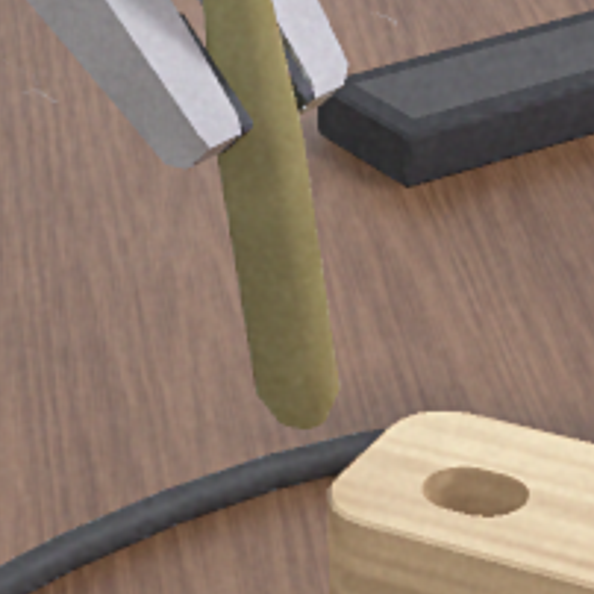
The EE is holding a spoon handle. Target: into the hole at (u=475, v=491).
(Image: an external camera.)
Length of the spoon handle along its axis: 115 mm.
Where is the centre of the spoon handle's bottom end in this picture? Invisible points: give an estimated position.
[302, 416]

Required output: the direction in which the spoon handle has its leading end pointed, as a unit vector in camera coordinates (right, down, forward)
[0.16, 0.82, 0.55]

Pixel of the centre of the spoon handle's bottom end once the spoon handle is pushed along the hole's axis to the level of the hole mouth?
[302, 437]

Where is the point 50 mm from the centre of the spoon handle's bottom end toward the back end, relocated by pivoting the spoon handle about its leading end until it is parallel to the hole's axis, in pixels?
[290, 11]

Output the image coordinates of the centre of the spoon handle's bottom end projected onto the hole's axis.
[475, 469]

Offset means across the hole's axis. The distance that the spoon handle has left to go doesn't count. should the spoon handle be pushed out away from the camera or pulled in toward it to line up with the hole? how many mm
pulled in toward the camera, 12 mm

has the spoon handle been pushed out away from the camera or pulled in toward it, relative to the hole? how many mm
pushed out away from the camera, 12 mm

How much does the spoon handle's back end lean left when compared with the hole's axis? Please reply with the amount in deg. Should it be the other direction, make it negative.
+6

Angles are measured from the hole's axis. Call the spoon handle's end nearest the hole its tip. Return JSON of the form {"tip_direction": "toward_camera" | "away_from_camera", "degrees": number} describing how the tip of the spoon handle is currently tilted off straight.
{"tip_direction": "away_from_camera", "degrees": 5}

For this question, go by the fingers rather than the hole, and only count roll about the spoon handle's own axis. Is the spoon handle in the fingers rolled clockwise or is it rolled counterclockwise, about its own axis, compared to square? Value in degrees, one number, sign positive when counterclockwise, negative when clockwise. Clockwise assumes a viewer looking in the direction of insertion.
+12
